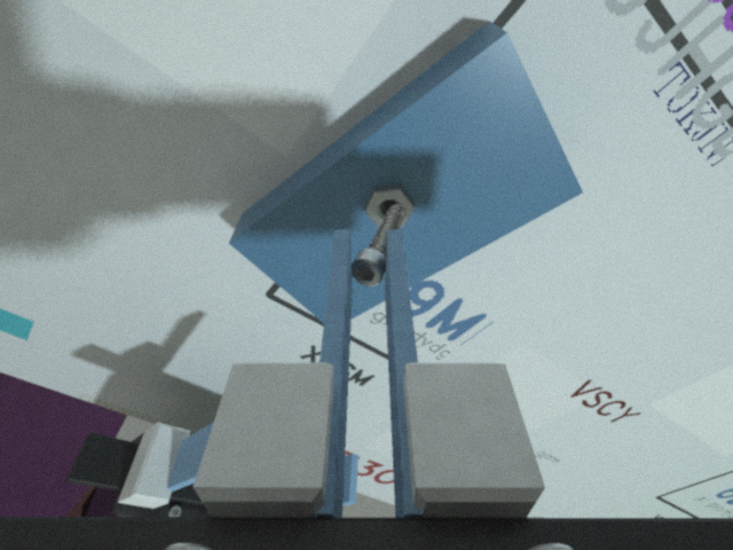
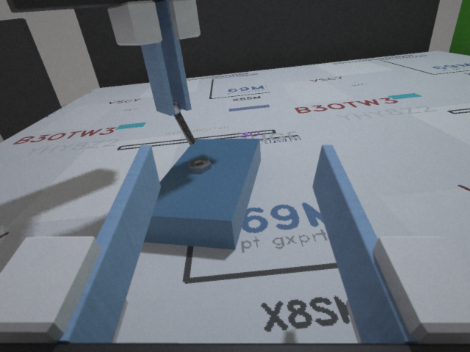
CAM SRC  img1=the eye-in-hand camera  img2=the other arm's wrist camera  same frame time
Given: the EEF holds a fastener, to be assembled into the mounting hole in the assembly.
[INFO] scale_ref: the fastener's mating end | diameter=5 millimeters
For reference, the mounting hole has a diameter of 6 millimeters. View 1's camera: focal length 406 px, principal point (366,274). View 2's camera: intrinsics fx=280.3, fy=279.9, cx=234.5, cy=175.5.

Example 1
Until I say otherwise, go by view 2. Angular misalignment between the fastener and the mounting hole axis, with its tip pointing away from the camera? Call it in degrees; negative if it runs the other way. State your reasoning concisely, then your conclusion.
Tip at (192,143)
20 mm back along its center line: (179,117)
If it were straight, that would be at (187,113)
The difference has a component of 1.3 px nearer to the camera
At about 0.46 px/mm, that's 1.3 / 0.46 = 2.8 mm
Its tail end leans asin(2.8 / 20) = 8° that way, so its tip points further from the camera
Answer: 8

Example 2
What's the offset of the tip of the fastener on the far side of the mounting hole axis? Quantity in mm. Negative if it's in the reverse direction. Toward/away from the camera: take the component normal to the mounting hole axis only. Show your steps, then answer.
View 2: tip at (192,143), mounting hole at (199,162)
View 1: tip at (397,211), mounting hole at (389,210)
Let g be the gap along the axis, d the offset away from view 2's camera, and s the offset to the right in view 2
s ≈ -2.0 mm
In view 2 it looks 13.9 mm out along the axis: 0.9 g + 0.44 d = 13.9
In view 1 it looks 0.6 mm out along the axis: 0.51 g - 0.7 d + 0.5 s = 0.6
Solving: g = 12.2 mm, d = 6.6 mm
Answer: 6.6

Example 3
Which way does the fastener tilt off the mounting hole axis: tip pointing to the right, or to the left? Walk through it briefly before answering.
Tip at (192,143)
20 mm back along its center line: (179,117)
If it were straight, that would be at (187,113)
The difference has a component of 8.7 px to the left
At about 1.6 px/mm, that's 8.7 / 1.6 = 5.4 mm
Its tail end leans asin(5.4 / 20) = 16° that way, so its tip points to the right
Answer: Right
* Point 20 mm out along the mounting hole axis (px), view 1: (392,247)
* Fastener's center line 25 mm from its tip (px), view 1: (371,263)
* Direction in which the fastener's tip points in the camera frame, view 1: [0.31, -0.60, 0.74]
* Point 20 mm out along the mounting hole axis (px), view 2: (194,135)
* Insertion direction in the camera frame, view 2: [0.10, 0.86, 0.49]
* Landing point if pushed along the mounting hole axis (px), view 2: (195,159)
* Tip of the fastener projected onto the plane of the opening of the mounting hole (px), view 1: (395,191)

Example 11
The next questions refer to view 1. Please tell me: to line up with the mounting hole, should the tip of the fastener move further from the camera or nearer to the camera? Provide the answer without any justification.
Further

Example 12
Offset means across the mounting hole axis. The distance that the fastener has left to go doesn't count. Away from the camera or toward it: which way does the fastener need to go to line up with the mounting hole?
away
